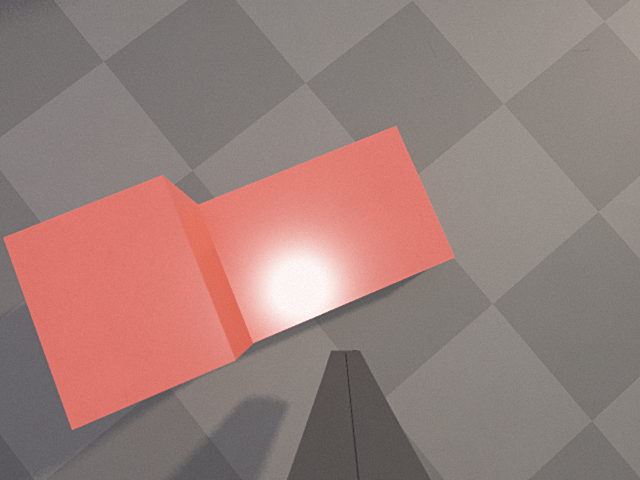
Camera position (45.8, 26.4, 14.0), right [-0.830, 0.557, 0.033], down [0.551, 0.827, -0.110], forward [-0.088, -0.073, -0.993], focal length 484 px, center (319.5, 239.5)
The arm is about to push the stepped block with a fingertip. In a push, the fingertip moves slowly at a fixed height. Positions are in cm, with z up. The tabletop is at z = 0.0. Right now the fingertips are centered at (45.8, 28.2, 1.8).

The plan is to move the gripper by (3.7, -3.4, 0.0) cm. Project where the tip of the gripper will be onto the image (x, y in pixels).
(144, 328)

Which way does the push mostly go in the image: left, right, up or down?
left

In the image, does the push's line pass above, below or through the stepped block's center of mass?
Below it

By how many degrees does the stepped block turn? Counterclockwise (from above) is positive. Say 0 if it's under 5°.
-37
